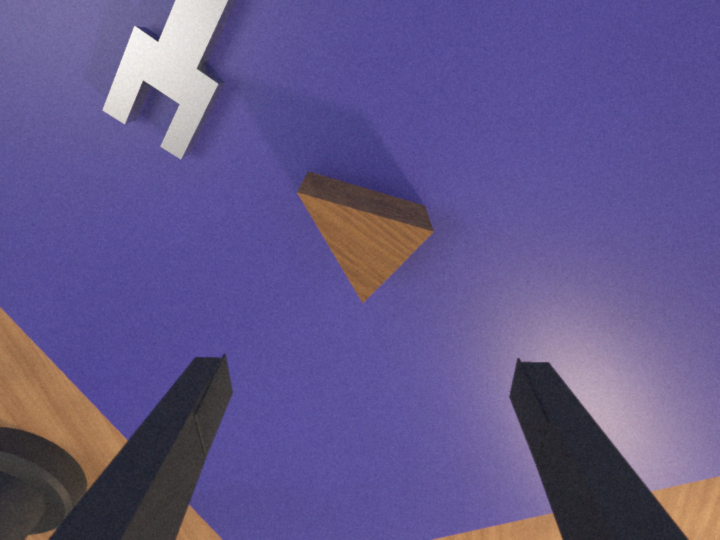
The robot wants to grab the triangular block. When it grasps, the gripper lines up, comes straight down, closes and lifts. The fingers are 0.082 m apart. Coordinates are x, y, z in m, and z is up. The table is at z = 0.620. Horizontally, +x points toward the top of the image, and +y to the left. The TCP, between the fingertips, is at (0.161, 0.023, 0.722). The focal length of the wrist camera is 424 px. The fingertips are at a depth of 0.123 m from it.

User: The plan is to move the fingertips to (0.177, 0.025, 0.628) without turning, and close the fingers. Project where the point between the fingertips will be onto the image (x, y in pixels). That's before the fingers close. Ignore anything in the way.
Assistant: (368, 212)

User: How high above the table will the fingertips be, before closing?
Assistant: 0.008 m

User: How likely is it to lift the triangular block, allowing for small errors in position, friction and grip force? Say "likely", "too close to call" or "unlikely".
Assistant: likely
